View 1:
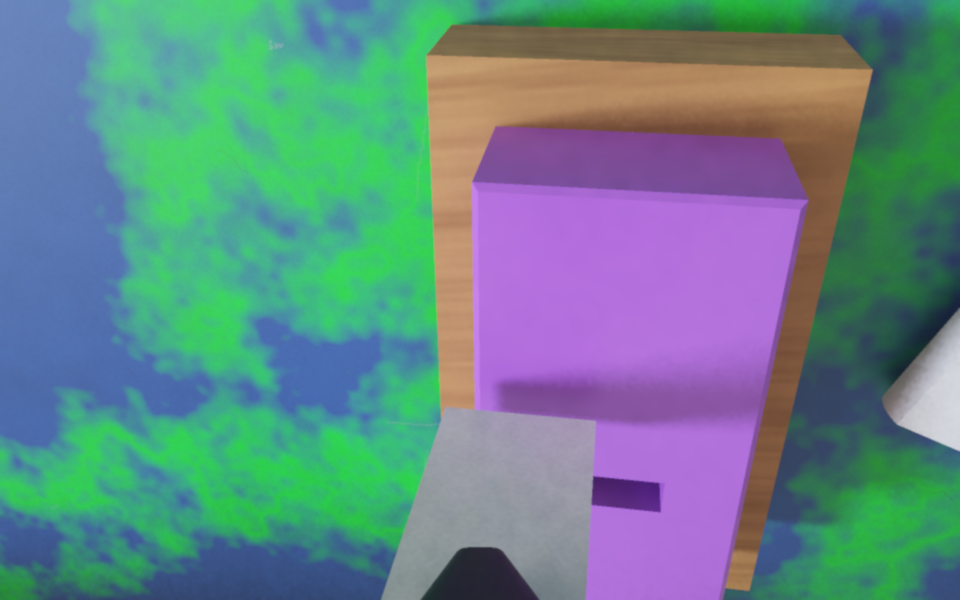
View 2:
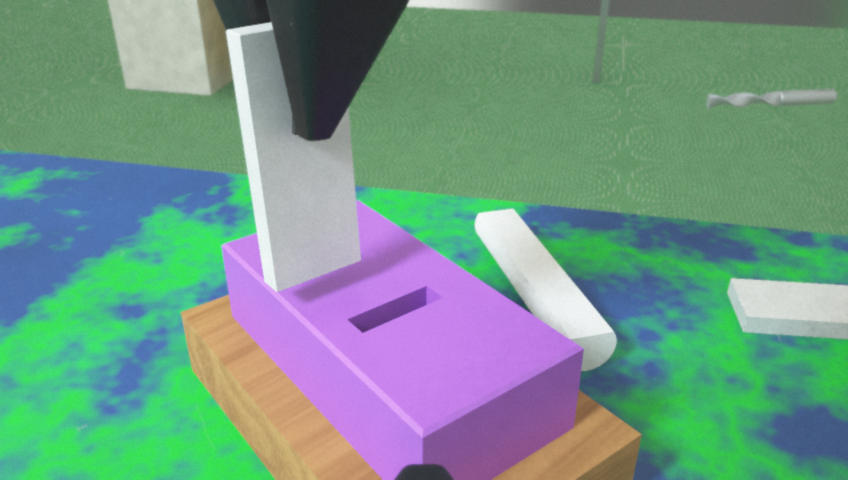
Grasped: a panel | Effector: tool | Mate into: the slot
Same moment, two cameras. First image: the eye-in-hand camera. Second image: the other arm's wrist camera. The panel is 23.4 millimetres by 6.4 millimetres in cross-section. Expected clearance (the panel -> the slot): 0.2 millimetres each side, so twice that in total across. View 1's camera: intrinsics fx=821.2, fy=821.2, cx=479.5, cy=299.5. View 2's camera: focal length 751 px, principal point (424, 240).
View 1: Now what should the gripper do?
Tilt the panel's back end 3.0° away from the viewer, pivoting on its tip. Move the panel 13 mm to the right and 17 mm away from the viewer. Then push it straight in.
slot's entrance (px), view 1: (592, 490)
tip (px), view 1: (519, 429)
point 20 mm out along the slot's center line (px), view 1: (587, 583)
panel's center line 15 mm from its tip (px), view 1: (507, 493)
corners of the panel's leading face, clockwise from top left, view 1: (445, 406), (596, 420), (593, 453), (446, 438)
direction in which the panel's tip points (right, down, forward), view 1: [0.16, -0.46, 0.87]
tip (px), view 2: (313, 271)
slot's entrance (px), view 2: (396, 308)
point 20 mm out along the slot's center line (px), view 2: (394, 236)
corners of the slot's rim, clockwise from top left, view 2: (346, 319), (426, 285), (443, 297), (362, 333)
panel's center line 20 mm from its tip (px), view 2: (305, 197)
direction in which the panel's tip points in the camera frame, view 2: [0.03, 0.89, 0.46]
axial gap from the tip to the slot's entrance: 6 mm
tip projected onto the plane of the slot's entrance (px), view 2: (315, 293)
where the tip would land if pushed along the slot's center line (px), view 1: (524, 404)
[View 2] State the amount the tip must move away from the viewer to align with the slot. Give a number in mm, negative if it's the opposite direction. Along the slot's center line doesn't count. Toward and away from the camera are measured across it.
-9
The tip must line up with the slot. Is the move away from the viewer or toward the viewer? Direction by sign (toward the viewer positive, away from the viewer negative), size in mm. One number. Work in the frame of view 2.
9
